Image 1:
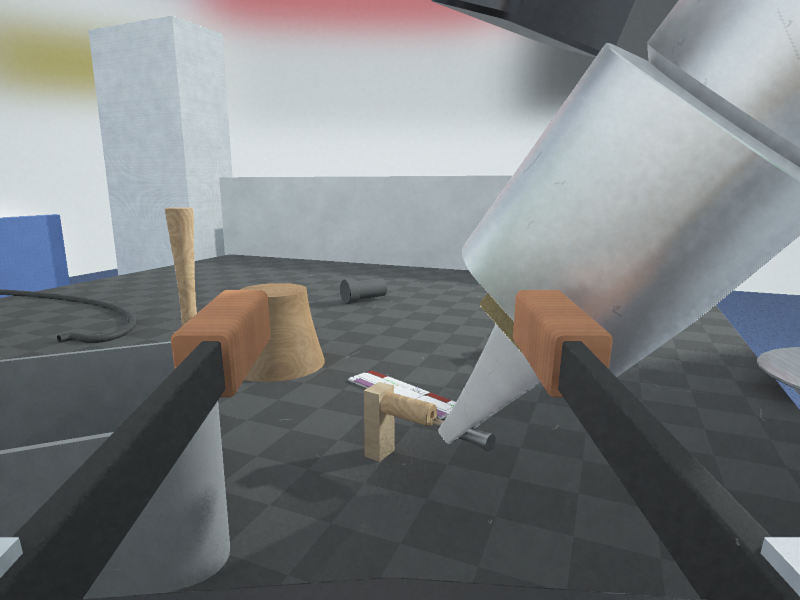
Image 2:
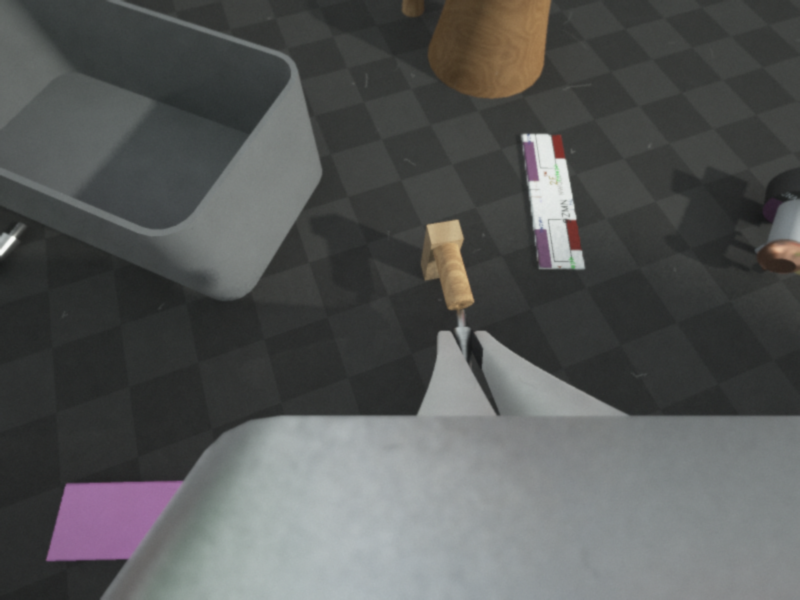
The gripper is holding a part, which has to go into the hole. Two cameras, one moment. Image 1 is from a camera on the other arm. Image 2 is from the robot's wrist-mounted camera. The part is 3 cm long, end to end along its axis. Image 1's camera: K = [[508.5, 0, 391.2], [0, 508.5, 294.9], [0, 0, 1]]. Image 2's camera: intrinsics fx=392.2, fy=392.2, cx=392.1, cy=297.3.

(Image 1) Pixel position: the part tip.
(434, 421)

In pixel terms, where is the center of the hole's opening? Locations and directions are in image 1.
(432, 415)

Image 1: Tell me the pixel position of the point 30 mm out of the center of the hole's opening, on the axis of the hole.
(493, 432)

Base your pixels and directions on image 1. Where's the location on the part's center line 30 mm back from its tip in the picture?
(489, 442)

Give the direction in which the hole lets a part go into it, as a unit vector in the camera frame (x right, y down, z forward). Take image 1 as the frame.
[-0.83, -0.12, 0.54]

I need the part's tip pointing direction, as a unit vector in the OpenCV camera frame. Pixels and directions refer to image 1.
[-0.72, -0.12, 0.69]

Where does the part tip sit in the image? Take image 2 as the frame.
(460, 310)

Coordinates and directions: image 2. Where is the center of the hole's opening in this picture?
(460, 305)

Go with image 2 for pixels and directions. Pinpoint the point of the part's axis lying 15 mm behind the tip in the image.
(463, 347)

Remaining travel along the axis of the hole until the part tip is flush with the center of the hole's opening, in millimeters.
1.3 mm

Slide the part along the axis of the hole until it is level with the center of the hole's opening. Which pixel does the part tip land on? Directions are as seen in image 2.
(459, 307)

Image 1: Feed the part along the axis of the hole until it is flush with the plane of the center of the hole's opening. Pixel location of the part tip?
(432, 420)

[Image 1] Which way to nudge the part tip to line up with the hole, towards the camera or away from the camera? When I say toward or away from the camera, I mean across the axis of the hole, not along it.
Towards

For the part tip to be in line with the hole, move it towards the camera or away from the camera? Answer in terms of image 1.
Towards

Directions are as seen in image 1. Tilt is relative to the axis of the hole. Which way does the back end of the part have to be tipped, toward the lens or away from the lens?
Away from the lens

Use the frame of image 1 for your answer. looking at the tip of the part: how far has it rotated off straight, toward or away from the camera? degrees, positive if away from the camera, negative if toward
+10°
